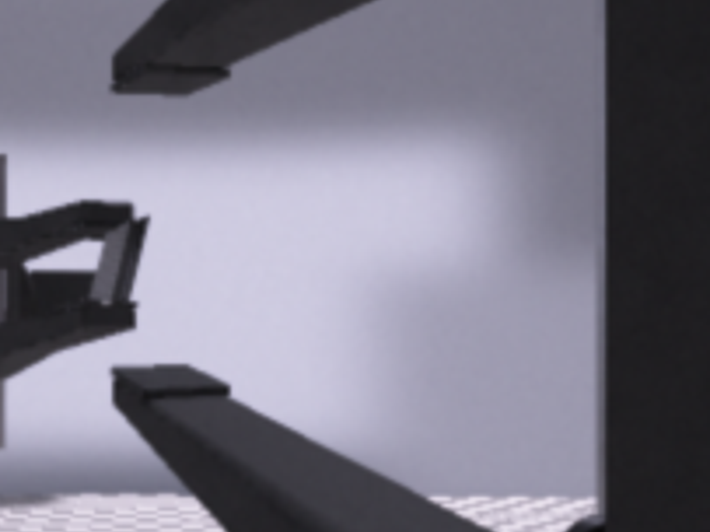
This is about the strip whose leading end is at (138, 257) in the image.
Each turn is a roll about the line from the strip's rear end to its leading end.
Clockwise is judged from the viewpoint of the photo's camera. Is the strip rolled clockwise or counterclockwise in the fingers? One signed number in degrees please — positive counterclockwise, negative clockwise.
-16

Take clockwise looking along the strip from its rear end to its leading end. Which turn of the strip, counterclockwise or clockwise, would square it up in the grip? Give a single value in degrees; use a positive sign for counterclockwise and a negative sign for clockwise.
-16
